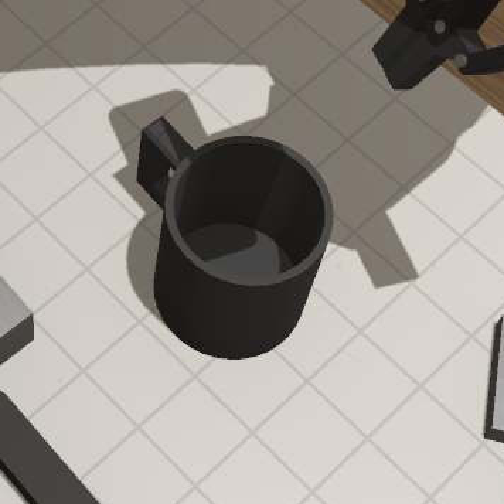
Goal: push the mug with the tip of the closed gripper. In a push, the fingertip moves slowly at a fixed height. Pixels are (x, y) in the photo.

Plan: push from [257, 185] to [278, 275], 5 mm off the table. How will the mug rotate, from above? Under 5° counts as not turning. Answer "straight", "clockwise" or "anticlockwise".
clockwise
